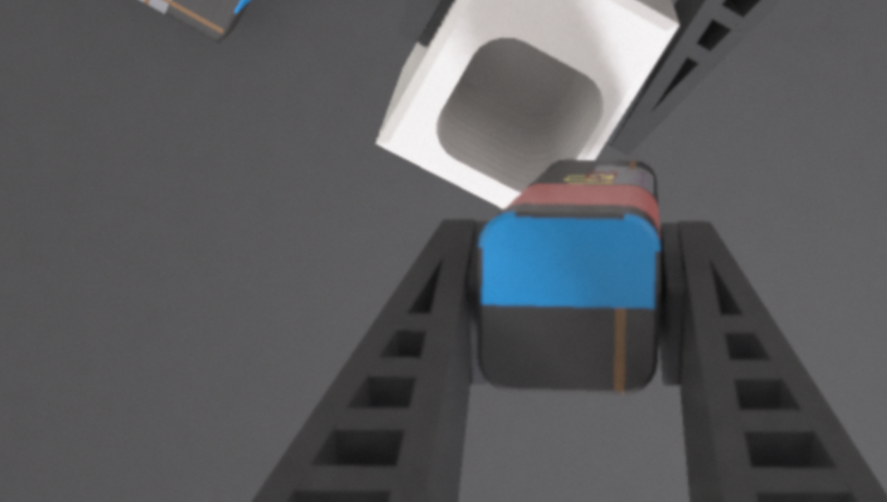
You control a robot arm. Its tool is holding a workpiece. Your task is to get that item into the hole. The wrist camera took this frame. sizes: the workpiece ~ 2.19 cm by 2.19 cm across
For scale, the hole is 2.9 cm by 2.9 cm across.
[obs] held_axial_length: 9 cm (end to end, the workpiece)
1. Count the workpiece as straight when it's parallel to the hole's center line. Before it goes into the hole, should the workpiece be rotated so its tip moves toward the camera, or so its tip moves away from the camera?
It should be rotated so its tip moves toward the camera.
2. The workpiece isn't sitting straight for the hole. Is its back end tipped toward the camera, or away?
Toward
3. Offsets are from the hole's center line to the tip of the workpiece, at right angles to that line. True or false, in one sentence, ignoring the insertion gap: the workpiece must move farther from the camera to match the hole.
False, it must not move farther from the camera.
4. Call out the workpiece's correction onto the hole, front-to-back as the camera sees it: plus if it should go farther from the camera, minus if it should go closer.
-13.4 mm
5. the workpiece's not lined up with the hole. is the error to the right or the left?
to the right
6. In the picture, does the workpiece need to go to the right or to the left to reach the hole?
It needs to go to the left.
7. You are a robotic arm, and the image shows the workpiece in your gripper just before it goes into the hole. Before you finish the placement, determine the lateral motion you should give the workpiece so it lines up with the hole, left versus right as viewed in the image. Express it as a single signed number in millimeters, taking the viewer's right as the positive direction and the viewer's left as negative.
-15.5 mm
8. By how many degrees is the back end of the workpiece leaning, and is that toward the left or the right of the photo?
4°, toward the left.
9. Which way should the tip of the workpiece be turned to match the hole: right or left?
Left
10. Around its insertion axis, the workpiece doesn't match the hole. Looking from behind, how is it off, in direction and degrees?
Counter-clockwise by 30°
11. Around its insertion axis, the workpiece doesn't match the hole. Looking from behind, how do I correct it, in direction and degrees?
Clockwise by 30°
